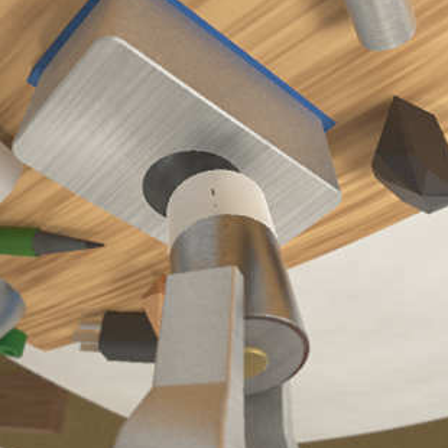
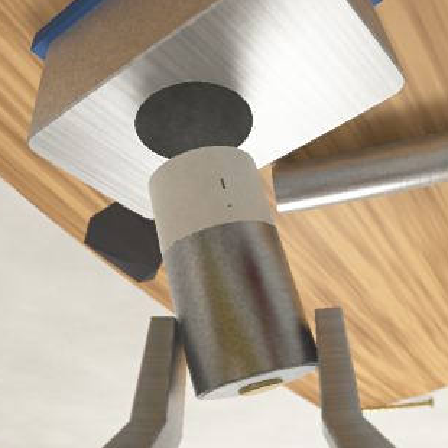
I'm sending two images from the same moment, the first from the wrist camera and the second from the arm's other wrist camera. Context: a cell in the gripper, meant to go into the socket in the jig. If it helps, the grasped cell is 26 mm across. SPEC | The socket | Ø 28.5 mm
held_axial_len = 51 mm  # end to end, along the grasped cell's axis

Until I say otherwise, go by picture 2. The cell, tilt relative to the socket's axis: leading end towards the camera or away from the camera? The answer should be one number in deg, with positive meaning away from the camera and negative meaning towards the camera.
-6
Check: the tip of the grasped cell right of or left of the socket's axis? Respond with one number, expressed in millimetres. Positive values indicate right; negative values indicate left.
1.1
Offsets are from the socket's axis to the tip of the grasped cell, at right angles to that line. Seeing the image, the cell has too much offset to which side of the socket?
The right
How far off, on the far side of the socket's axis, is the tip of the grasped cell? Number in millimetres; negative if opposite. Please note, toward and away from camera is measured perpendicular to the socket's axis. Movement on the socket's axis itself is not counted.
6.6
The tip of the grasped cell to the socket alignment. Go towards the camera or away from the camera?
Towards
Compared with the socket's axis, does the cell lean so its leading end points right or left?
Left
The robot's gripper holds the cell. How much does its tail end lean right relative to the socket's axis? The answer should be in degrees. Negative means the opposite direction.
10
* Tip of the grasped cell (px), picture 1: [216, 211]
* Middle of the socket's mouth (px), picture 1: [193, 189]
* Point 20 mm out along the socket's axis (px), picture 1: [192, 244]
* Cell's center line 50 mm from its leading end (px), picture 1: [243, 360]
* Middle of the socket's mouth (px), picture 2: [194, 125]
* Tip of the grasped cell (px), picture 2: [202, 176]
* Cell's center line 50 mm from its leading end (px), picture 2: [260, 384]
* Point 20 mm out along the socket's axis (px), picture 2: [198, 193]
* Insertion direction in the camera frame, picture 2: [-0.10, -0.70, 0.71]
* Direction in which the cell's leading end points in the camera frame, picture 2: [-0.26, -0.75, 0.60]
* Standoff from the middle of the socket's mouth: 10.6 mm
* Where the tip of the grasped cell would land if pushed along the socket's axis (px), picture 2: [199, 142]
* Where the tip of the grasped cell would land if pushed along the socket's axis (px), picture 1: [215, 183]
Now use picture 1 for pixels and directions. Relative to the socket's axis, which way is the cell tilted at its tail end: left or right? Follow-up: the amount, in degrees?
Right, 4°
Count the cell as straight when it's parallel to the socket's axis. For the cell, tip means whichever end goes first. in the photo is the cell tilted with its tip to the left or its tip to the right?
left
